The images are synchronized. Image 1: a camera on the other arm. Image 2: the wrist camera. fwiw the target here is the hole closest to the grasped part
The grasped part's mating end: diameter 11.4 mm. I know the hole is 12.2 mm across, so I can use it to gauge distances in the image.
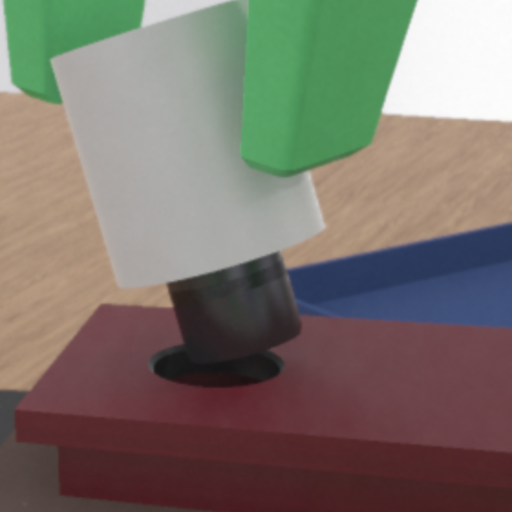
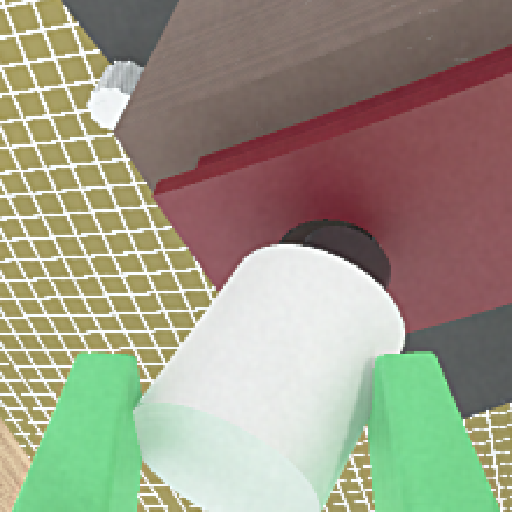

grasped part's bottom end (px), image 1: [245, 345]
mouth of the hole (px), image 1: [215, 363]
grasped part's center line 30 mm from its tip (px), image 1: [159, 48]
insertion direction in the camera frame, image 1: [0.06, 0.95, 0.30]
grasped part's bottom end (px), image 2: [347, 260]
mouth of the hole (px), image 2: [329, 260]
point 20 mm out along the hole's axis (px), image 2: [315, 386]
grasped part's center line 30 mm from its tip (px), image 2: [230, 456]
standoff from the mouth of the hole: 1.9 mm
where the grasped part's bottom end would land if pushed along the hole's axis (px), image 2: [348, 250]
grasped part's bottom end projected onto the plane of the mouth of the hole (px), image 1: [245, 363]

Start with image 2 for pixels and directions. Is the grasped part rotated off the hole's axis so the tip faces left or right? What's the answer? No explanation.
right

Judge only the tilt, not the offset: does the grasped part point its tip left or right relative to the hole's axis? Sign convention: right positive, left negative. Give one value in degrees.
18

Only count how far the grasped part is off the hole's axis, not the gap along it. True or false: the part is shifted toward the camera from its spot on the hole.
True

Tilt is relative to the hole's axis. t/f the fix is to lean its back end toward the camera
true

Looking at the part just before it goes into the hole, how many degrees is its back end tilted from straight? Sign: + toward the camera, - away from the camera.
-3°
